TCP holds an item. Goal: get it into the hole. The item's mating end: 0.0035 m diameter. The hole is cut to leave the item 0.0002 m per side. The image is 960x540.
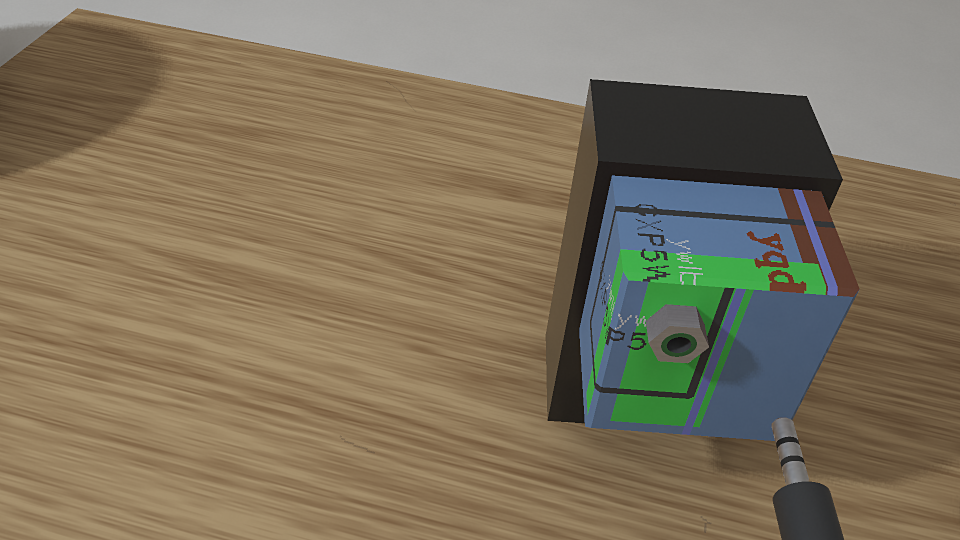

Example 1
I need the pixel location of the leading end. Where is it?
[781, 421]
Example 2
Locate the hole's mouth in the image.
[678, 345]
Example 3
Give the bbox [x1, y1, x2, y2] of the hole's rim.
[666, 336, 691, 352]
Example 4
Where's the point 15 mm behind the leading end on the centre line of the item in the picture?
[802, 503]
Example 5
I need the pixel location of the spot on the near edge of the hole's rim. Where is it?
[676, 337]
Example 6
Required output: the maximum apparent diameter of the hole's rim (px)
25
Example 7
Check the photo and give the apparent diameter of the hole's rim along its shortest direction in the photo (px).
16
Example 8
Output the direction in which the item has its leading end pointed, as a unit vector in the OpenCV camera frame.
[0.04, -0.69, 0.73]
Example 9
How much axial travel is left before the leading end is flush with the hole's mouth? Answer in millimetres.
7.1 mm
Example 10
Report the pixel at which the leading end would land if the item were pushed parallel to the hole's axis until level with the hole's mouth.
[772, 387]
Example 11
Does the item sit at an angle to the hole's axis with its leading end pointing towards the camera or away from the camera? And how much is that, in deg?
0.0°
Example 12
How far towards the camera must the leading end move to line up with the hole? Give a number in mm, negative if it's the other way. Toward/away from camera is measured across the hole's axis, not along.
15.0
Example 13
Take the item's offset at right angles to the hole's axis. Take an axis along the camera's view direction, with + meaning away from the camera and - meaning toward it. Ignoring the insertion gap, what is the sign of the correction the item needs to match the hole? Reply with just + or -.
-
